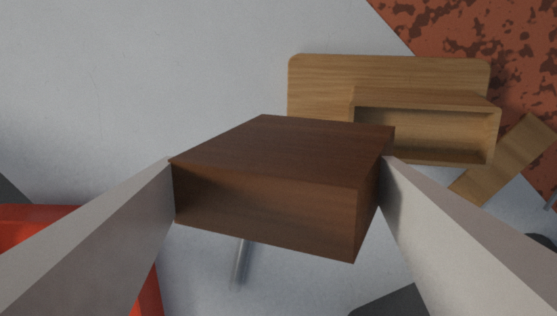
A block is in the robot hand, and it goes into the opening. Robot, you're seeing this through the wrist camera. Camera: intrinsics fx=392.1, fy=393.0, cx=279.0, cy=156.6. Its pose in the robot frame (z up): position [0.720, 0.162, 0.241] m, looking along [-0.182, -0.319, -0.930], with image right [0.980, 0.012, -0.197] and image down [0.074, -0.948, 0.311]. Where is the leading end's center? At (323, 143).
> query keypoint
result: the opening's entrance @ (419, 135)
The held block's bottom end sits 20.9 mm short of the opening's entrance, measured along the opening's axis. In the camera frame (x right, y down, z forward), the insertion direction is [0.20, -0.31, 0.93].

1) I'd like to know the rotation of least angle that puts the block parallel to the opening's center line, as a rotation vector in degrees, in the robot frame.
[-1, 12, 0]

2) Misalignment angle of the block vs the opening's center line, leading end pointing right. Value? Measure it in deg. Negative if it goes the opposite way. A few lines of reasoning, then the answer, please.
Leading end at (323, 143)
50 mm back along its center line: (276, 187)
If it were straight, that would be at (308, 189)
The difference has a component of 32.7 px left
At about 3.18 px/mm, that's 32.7 / 3.18 = 10.3 mm
Its tail end leans asin(10.3 / 50) = 12° that way, so its leading end points right
Answer: 12

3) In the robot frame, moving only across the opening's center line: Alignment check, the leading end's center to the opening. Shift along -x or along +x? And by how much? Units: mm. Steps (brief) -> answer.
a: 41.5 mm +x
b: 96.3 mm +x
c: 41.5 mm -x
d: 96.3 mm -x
Move right ≈ 41.5 mm, along [1.00, 0.01, 0.00]
Move down in the image ≈ -0.6 mm, along [0.01, -1.00, 0.00]
x: 41.5 × 1.0 + -0.6 × 0.01 = 41.5 mm
Answer: a

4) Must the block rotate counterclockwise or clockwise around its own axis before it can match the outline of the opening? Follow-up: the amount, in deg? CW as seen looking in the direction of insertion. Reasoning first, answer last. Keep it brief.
Across its leading end, its midline runs from (262, 136) to (393, 152)
Matched to the opening, that would run from (262, 135) to (393, 153)
So it's rolled about 1° counterclockwise
Answer: clockwise, 1°

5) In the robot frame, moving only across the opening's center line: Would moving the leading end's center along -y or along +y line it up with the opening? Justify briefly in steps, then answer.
Move right ≈ 41.5 mm, along [1.00, 0.01, 0.00]
Move down in the image ≈ -0.6 mm, along [0.01, -1.00, 0.00]
y: 41.5 × 0.01 + -0.6 × -1.0 = 1.0 mm
Answer: +y

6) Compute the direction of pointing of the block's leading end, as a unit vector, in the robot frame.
[0.21, 0.02, -0.98]
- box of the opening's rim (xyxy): [350, 105, 495, 164]
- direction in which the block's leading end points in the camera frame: [0.39, -0.30, 0.87]
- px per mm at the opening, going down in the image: 2.1
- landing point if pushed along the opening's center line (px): (327, 131)
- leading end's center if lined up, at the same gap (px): (426, 148)
